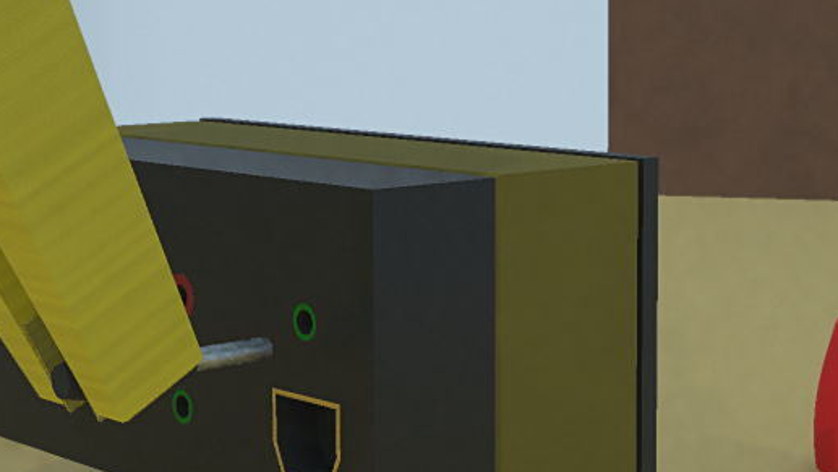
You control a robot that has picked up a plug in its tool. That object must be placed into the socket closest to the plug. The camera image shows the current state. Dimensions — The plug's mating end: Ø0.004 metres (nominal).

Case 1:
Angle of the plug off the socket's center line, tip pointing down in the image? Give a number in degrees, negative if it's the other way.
0
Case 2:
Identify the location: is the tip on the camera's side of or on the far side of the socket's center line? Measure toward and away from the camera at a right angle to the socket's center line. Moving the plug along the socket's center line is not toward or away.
Far side
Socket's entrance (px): [304, 322]
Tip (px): [268, 347]
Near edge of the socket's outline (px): [312, 321]
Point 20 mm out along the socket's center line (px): [211, 336]
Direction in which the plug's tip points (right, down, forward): [0.73, -0.07, 0.68]
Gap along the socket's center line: 8.0 mm
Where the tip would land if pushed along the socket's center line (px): [304, 341]
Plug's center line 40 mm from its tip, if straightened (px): [67, 379]
